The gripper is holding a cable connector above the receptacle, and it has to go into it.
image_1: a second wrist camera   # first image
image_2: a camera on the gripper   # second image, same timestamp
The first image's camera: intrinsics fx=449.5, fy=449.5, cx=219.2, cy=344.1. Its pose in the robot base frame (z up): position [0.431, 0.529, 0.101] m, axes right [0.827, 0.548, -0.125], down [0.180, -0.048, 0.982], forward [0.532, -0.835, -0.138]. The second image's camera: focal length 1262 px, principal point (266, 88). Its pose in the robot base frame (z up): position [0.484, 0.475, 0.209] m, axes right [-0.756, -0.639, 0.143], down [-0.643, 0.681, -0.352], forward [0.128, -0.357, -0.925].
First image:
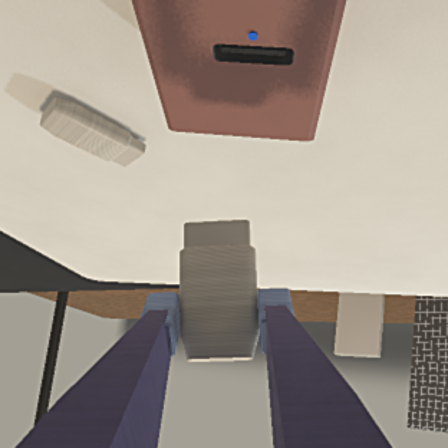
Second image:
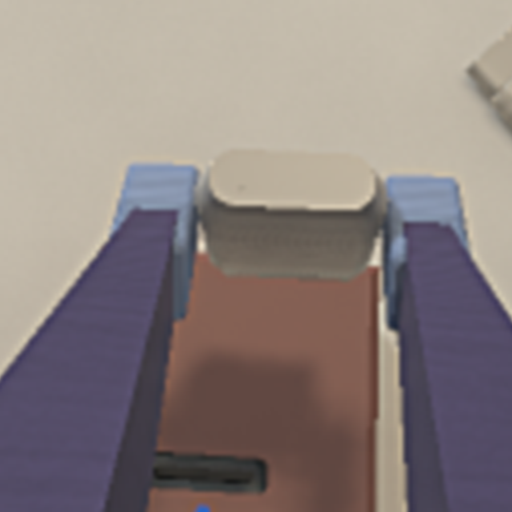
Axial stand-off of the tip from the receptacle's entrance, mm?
29.4 mm

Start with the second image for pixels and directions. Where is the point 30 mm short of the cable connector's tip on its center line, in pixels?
(291, 196)

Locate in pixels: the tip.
(288, 261)

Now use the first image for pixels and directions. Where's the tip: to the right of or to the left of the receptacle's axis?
Left

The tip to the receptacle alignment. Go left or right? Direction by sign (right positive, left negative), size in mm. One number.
+3.3

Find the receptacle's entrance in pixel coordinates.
(253, 54)

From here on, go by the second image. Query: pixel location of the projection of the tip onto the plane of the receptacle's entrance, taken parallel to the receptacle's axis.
(257, 305)

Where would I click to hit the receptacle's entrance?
(205, 473)

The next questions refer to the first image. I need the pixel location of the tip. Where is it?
(216, 224)

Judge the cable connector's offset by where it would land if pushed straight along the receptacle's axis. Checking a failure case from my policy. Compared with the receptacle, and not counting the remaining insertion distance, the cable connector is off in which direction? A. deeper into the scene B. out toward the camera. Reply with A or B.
A

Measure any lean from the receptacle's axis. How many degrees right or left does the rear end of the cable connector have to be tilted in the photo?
8° left.

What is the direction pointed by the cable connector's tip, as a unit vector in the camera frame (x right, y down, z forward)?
[-0.02, -0.99, 0.16]

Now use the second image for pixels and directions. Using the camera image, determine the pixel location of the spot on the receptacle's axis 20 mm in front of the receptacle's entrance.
(220, 461)

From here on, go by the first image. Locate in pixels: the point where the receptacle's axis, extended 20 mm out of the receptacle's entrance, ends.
(242, 138)

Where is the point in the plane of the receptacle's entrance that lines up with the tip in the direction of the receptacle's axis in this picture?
(230, 122)
